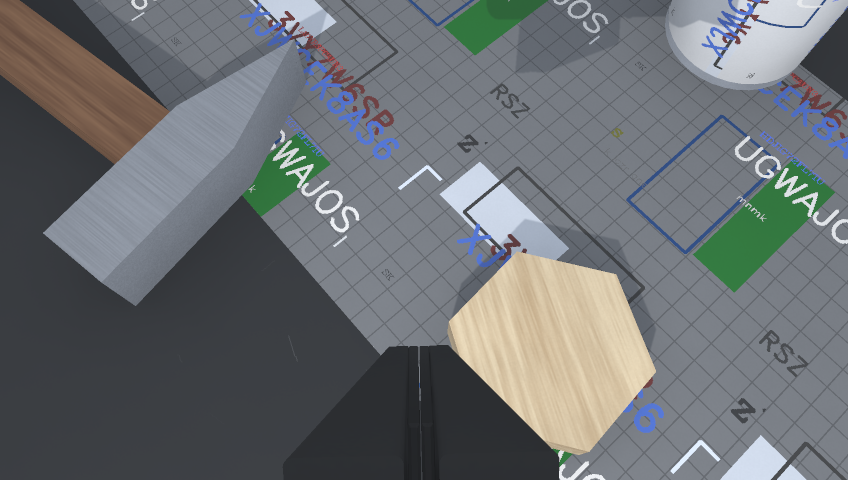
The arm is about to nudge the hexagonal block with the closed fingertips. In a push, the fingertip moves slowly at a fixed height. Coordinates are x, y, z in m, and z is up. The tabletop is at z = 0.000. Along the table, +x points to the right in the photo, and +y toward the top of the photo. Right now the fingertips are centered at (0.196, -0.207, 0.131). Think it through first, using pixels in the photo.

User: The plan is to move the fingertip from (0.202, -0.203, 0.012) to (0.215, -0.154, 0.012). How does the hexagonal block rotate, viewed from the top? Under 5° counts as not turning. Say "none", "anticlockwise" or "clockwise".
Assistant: Center of mass: (547, 351)
Path: (437, 422) to (466, 294)
Looking along the push, its line passes 0.035 m left of the center of mass.
Pushing on the left turns it clockwise.
Answer: clockwise
